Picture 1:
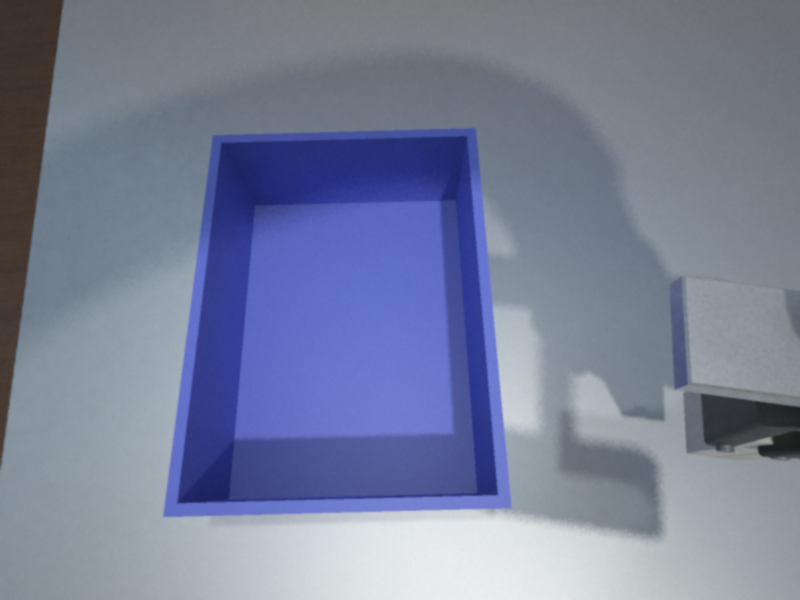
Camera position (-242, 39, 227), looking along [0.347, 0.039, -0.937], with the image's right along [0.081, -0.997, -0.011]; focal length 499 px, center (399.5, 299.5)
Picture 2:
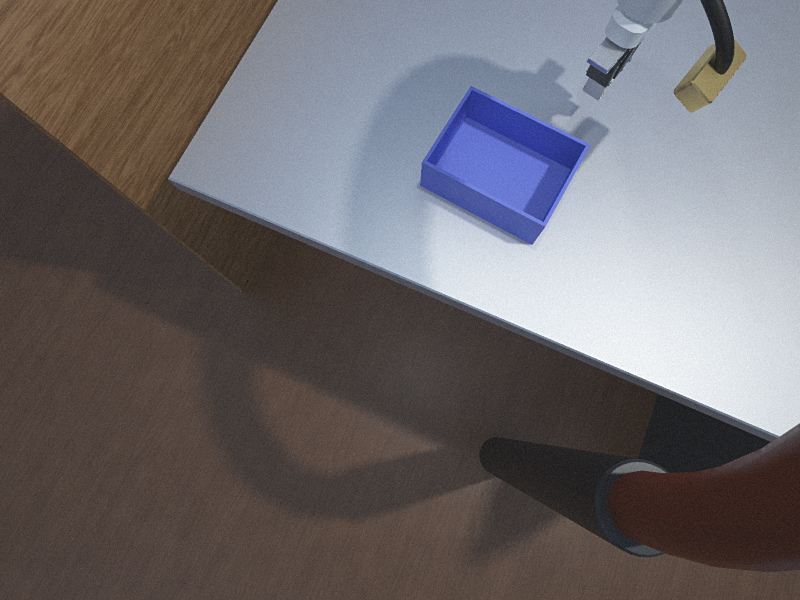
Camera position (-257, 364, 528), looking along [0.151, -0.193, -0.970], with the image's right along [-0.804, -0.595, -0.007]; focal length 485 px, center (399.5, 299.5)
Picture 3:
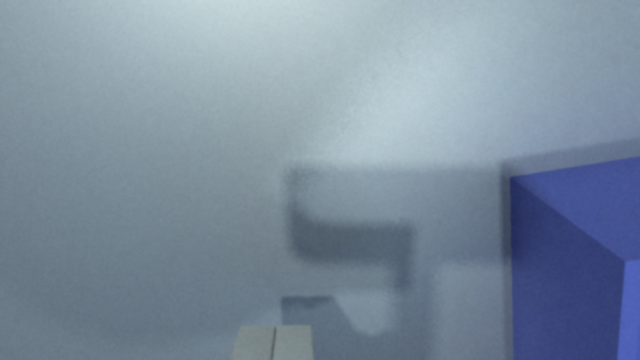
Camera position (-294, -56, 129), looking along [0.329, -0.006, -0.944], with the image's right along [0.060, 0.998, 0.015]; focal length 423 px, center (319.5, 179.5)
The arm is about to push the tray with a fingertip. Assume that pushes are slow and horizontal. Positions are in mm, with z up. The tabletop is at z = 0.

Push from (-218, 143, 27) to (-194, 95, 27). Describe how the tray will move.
It slides along with almost no turn.
